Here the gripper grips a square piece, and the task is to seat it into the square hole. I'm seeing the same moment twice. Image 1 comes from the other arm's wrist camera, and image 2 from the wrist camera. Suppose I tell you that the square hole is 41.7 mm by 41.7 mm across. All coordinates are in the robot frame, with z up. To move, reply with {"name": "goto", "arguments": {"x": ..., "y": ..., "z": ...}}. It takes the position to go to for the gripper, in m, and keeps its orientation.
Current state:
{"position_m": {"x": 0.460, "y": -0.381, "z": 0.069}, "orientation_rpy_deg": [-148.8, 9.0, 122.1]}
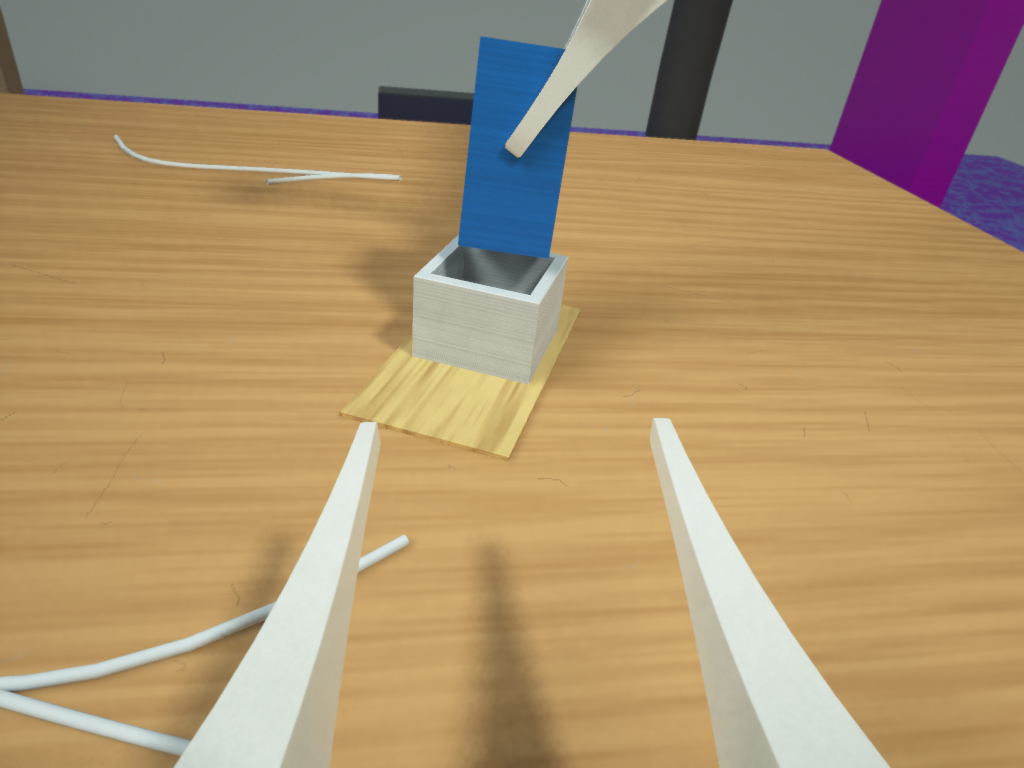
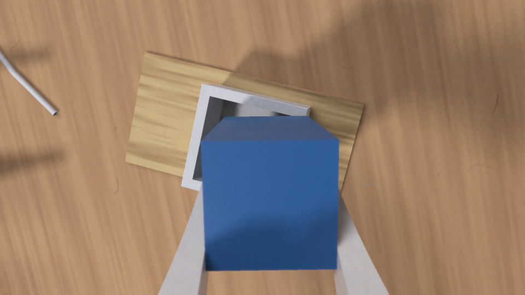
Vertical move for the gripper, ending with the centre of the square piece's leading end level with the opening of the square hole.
{"name": "goto", "arguments": {"x": 0.460, "y": -0.381, "z": 0.063}}
